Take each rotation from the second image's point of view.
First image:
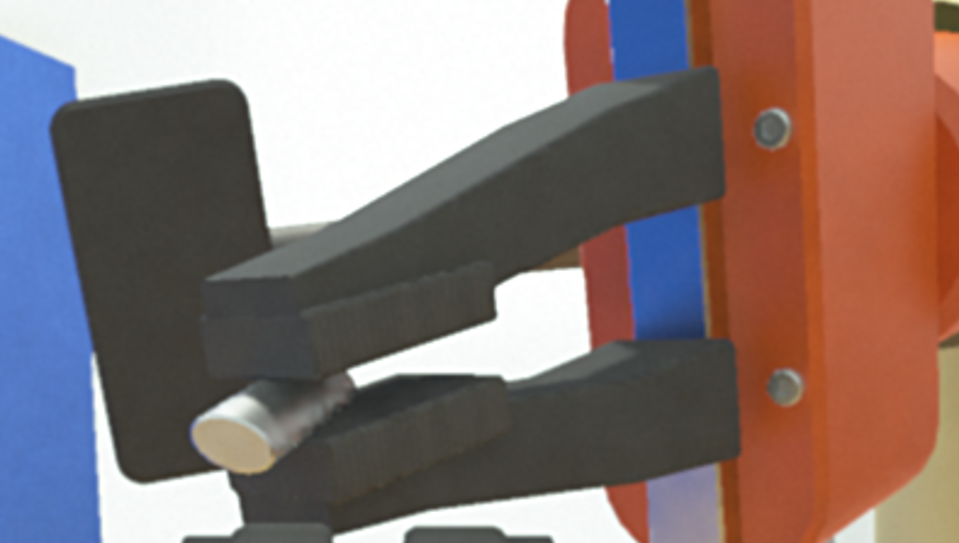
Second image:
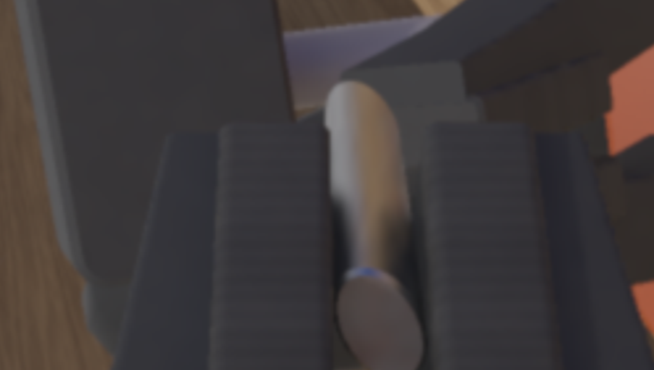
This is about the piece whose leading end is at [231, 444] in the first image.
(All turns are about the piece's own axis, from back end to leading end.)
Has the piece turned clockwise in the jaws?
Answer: no

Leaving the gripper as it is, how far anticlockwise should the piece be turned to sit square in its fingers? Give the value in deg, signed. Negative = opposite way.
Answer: -24
